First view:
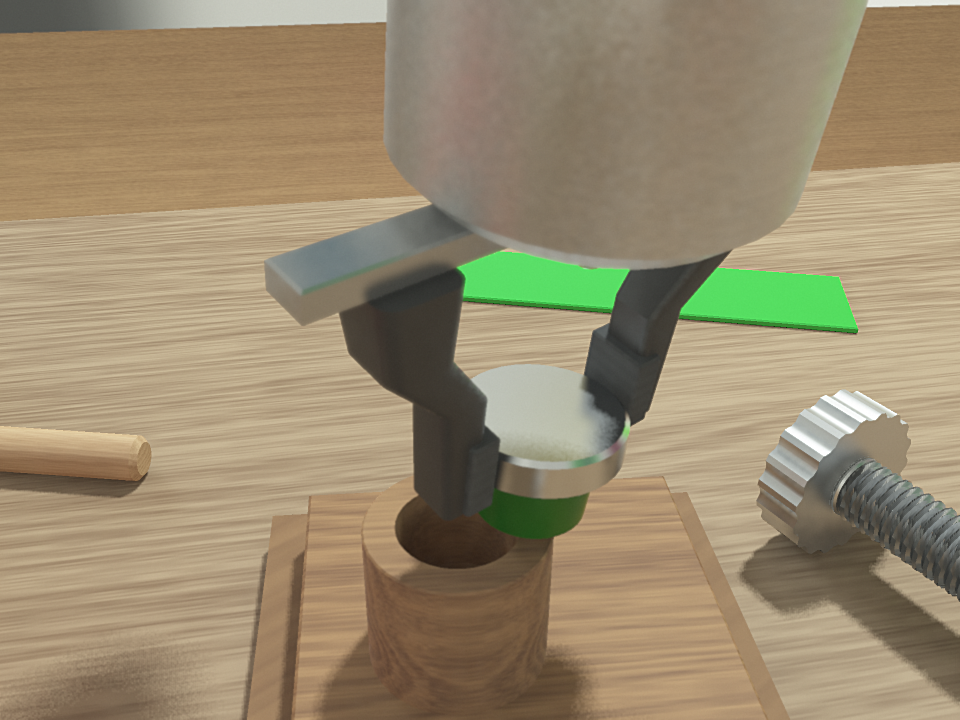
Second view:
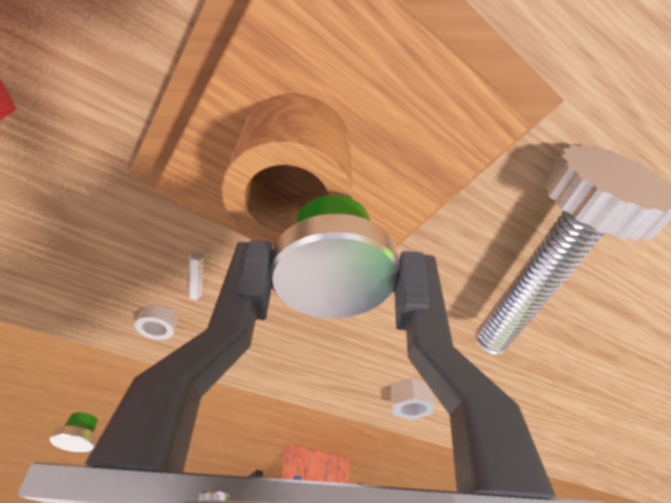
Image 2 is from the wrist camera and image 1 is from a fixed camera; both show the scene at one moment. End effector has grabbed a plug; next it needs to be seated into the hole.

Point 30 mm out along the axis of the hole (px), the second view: [276, 270]
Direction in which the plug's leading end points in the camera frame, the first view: [-0.07, 0.85, 0.52]
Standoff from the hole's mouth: 0.29 cm
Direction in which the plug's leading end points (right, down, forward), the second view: [-0.03, -0.72, 0.70]
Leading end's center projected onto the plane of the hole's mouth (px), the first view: [528, 511]
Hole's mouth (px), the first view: [457, 525]
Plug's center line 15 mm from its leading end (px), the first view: [536, 444]
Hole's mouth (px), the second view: [287, 201]
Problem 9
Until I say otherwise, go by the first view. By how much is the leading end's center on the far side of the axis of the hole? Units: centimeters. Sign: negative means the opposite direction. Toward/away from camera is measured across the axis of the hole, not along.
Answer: +0.50
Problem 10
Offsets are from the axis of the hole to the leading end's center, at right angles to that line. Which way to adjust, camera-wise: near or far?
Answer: Near.
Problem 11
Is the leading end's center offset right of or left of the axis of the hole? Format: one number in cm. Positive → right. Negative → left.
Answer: +1.50
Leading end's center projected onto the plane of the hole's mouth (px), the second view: [333, 219]
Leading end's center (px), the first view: [529, 500]
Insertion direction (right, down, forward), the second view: [0.01, -0.68, 0.73]
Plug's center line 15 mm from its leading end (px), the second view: [334, 259]
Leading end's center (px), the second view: [333, 225]
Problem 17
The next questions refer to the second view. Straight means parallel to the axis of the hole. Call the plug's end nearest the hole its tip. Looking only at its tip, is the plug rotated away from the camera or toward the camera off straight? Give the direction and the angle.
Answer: Toward the camera, 3°
